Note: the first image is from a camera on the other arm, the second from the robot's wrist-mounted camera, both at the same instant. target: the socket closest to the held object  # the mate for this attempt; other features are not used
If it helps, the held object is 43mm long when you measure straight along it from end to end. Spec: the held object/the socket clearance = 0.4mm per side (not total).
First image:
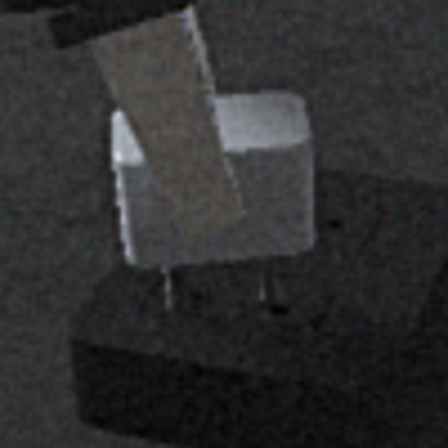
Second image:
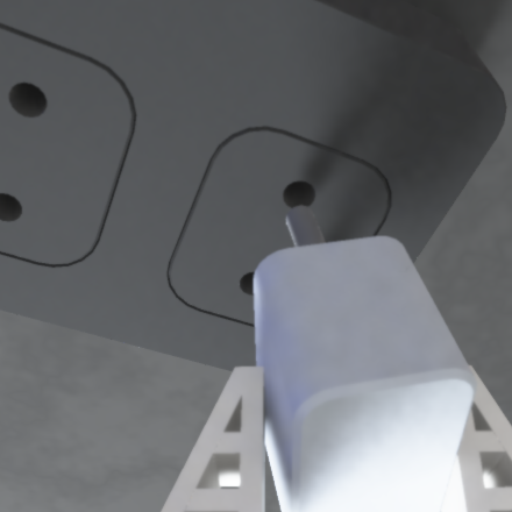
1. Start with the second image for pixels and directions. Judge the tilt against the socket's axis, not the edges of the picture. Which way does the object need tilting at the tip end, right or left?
Right

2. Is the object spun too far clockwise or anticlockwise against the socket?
anticlockwise

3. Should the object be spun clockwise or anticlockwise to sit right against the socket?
clockwise

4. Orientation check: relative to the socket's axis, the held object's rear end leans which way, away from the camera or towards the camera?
Away

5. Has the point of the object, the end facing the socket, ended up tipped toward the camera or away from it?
Toward the camera

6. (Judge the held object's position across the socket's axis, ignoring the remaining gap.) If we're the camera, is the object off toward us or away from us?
away from us

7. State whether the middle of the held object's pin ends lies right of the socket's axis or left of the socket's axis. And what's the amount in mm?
3.3 mm right

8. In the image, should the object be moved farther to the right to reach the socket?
No
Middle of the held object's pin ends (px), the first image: (225, 302)
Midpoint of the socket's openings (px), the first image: (236, 302)
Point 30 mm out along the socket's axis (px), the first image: (235, 171)
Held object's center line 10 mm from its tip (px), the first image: (221, 263)
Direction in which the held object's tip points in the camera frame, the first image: [-0.07, 0.80, 0.60]
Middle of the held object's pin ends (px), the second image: (297, 262)
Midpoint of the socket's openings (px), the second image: (275, 241)
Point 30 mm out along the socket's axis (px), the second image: (285, 370)
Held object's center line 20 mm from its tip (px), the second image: (328, 348)
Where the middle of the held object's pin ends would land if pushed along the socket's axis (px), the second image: (297, 253)
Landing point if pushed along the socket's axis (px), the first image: (225, 311)
